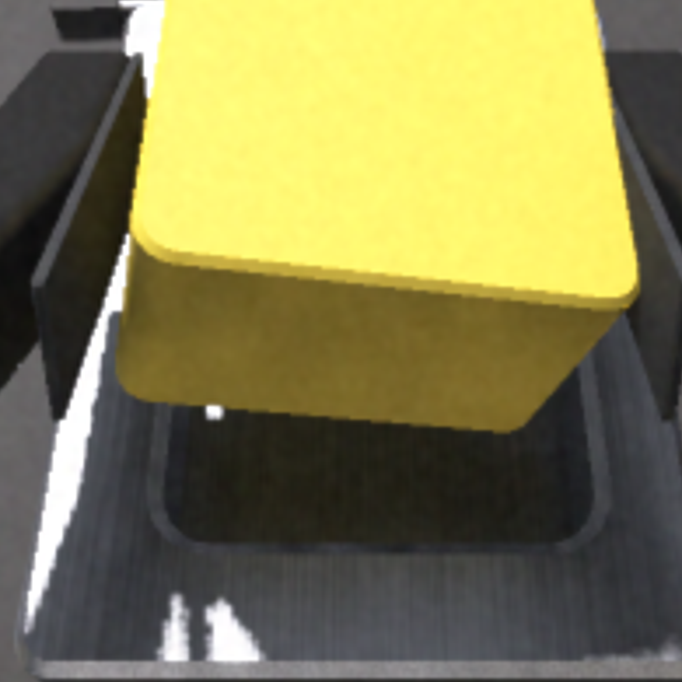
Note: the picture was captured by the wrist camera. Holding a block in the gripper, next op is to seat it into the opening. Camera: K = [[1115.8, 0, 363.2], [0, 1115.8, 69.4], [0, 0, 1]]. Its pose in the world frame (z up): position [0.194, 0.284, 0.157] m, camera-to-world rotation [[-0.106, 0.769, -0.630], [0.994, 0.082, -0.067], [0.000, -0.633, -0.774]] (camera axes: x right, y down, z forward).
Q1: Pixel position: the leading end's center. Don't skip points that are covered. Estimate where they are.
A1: x=333, y=231
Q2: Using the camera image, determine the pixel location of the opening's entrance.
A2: x=377, y=332
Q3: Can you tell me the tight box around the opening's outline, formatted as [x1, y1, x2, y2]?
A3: [154, 167, 603, 539]
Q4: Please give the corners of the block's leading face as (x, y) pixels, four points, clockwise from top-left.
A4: x=166, y=60, x=497, y=106, x=527, y=429, x=117, y=394
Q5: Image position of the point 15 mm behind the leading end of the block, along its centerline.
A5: x=363, y=153
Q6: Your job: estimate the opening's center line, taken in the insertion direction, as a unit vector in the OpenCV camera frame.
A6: [0.00, 0.63, 0.77]
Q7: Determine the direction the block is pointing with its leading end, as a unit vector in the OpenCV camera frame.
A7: [-0.22, 0.61, 0.76]
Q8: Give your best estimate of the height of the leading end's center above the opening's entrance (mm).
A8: 13 mm
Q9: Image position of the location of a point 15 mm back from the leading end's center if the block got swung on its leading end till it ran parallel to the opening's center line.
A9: x=329, y=150
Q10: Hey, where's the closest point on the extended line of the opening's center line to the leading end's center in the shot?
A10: x=378, y=278
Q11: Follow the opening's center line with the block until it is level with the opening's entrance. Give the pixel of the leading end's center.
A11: x=335, y=287
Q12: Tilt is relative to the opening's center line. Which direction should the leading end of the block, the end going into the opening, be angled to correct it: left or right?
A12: right
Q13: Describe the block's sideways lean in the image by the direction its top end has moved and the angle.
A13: Right, 13°
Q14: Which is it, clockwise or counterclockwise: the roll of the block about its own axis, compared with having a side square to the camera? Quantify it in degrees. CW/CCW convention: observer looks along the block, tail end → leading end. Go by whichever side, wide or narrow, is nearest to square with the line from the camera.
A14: counterclockwise, 17°
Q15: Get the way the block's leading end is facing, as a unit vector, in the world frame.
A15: [0.02, -0.22, -0.98]
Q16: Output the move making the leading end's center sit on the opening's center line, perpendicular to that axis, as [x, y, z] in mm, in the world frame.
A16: [5.1, 5.4, 0.0]
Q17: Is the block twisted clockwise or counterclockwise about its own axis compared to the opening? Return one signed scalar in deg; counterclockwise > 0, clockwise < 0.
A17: 0
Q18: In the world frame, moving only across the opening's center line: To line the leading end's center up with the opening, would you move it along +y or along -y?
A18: +y
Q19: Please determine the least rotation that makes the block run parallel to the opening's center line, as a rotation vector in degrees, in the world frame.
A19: [13, 1, 0]
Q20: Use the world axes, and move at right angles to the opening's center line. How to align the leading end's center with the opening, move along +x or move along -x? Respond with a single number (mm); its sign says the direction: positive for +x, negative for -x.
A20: 5
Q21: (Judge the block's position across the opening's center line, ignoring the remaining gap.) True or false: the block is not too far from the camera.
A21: False
